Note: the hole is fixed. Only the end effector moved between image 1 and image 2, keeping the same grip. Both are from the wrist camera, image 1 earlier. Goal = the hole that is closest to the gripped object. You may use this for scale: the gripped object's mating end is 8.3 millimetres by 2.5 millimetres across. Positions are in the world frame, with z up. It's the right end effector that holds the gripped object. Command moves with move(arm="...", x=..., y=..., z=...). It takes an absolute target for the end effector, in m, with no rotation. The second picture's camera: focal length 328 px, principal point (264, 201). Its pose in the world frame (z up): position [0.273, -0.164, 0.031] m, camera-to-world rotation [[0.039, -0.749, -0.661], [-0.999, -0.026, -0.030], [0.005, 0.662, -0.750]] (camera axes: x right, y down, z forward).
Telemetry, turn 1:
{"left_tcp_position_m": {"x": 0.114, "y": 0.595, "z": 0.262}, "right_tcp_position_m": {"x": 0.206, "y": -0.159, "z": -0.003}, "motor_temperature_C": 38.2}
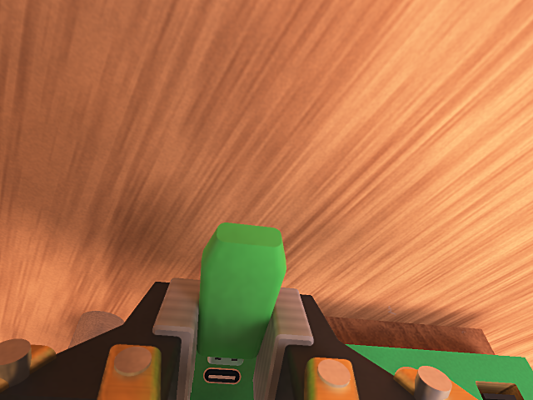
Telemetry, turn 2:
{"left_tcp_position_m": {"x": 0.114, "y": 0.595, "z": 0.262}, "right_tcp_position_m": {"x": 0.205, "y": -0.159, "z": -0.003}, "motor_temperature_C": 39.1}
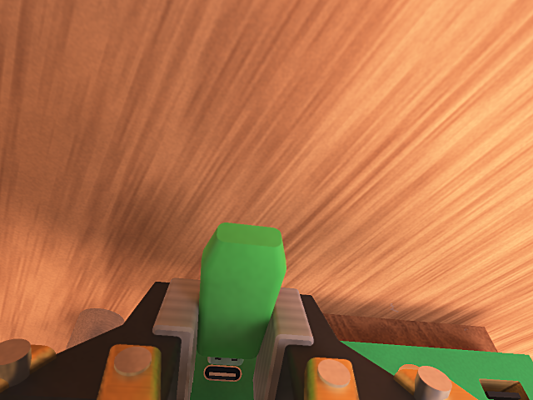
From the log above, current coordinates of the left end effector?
{"x": 0.114, "y": 0.595, "z": 0.262}
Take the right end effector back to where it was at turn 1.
move(arm="right", x=0.206, y=-0.159, z=-0.003)
